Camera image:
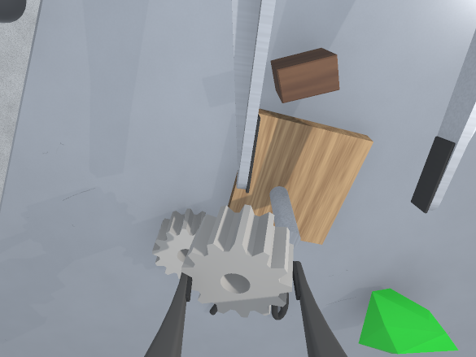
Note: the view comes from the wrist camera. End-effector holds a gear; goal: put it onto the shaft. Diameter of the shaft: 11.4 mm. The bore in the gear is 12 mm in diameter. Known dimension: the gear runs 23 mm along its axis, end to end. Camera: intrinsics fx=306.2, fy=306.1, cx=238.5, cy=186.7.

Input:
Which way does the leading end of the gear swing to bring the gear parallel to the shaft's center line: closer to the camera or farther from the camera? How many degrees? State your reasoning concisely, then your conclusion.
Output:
Leading end at (244, 243)
20 mm back along its center line: (236, 278)
If it were straight, that would be at (245, 276)
The difference has a component of 1.7 px farther from the camera
At about 1.81 px/mm, that's 1.7 / 1.81 = 0.9 mm
Its back end leans asin(0.9 / 20) = 3° that way, so its leading end points closer to the camera
So: 3° farther

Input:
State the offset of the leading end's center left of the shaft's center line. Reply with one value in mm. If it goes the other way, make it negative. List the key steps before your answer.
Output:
Leading end at (244, 243), shaft at (289, 240)
Gap along the axis ≈ 11.0 mm
Pushed straight on, it lands at (243, 228)
Its miss has a component of 43.5 px left
Scale that way ≈ 2.04 px/mm
Offset = 43.5 / 2.04 = 21.3 mm
So: 21.3

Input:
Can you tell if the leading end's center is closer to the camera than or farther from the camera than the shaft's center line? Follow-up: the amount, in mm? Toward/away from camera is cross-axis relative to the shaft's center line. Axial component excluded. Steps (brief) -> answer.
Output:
Leading end at (244, 243), shaft at (289, 240)
Gap along the axis ≈ 11.0 mm
Pushed straight on, it lands at (243, 228)
Its miss has a component of 18.0 px closer to the camera
Scale that way ≈ 1.6 px/mm
Offset = 18.0 / 1.6 = 11.2 mm
So: 11.2 mm closer
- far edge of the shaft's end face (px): (290, 249)
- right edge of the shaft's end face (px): (300, 239)
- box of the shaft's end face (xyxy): [278, 231, 300, 249]
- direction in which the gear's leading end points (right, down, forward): [0.17, -0.56, 0.81]
